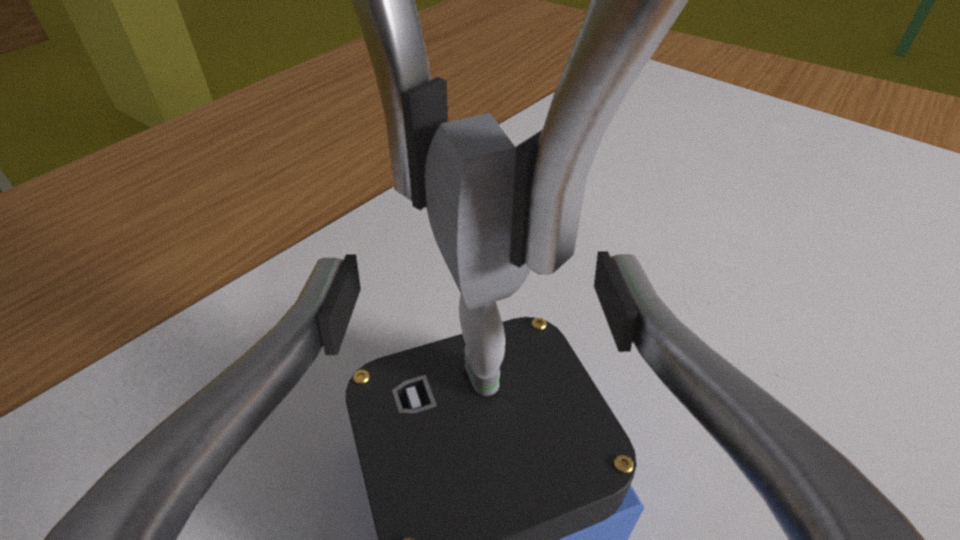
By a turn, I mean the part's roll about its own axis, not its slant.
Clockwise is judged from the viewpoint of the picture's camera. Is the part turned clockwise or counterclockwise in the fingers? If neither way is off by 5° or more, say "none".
clockwise
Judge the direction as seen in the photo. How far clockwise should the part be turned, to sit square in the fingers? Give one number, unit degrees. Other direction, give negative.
-27
